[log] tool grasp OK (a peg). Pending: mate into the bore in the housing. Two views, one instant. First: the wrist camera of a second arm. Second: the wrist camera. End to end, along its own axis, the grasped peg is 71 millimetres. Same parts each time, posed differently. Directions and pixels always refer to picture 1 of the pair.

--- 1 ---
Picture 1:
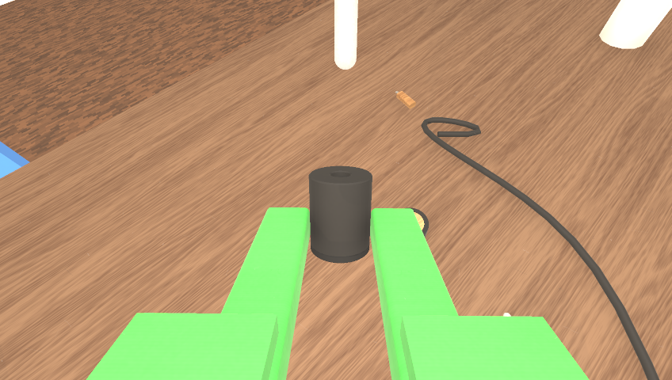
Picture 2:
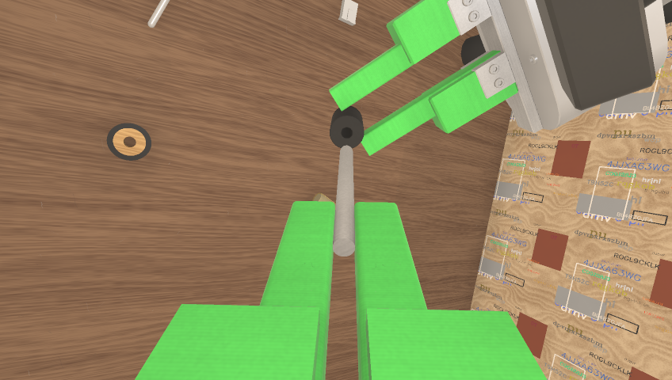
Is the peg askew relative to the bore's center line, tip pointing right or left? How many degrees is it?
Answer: 0 deg
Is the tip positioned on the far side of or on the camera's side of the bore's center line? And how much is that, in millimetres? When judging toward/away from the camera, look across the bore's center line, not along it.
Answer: 0.7 mm to the camera's side
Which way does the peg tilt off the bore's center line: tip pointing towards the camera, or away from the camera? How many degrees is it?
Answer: 0 deg
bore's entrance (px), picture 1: (340, 173)
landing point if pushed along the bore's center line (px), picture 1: (343, 174)
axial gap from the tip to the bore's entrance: 28.5 mm

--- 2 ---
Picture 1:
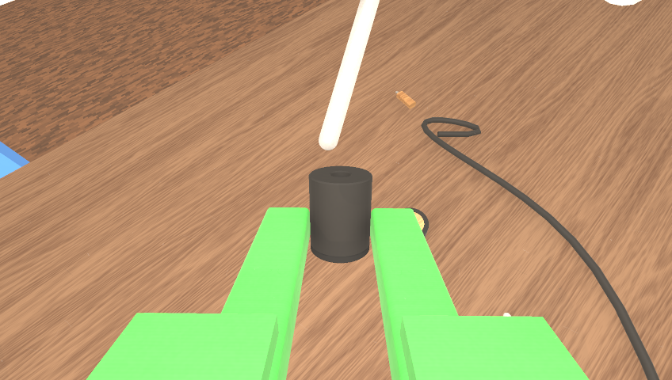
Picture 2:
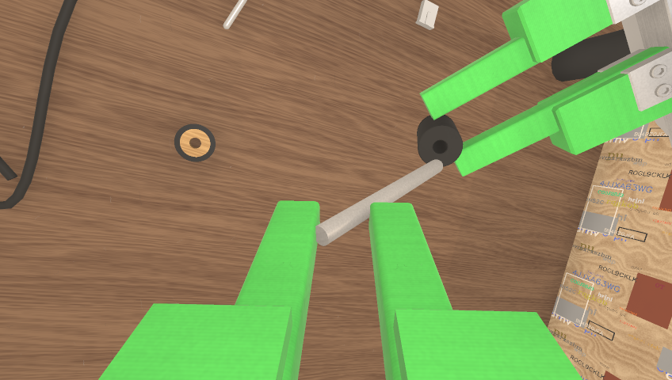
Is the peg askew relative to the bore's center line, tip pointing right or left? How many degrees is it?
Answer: 16 deg left
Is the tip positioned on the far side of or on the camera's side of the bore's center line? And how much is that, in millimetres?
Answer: 3.3 mm to the far side
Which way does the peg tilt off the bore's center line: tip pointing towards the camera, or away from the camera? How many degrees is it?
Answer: 25 deg towards
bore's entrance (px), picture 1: (340, 173)
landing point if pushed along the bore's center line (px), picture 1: (325, 170)
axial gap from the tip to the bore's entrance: 6.5 mm

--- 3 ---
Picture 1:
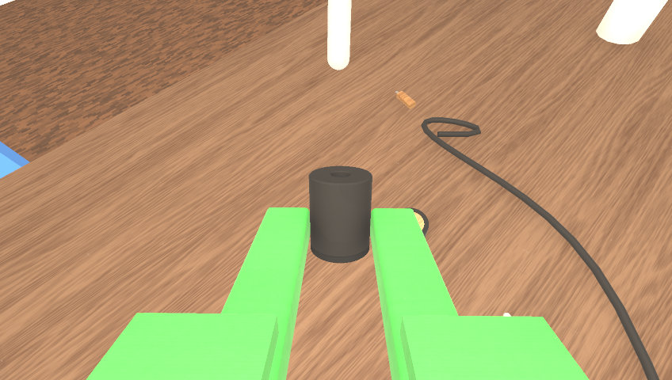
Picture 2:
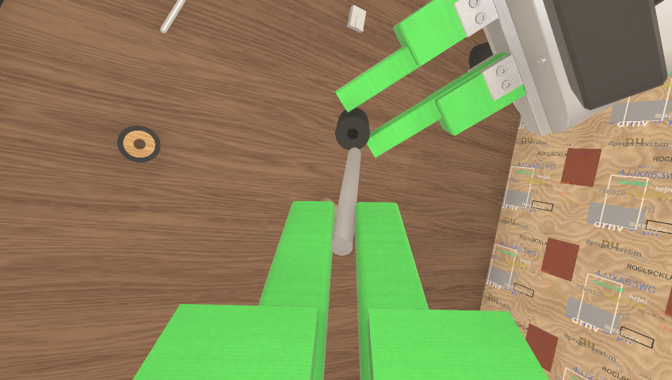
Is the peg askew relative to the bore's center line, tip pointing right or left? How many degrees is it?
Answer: 1 deg left
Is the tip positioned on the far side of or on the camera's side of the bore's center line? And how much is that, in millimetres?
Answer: 1.3 mm to the camera's side
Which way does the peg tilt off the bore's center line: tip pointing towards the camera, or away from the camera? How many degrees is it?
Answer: 2 deg towards
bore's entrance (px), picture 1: (340, 173)
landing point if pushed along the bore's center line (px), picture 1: (337, 175)
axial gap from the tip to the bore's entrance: 28.4 mm
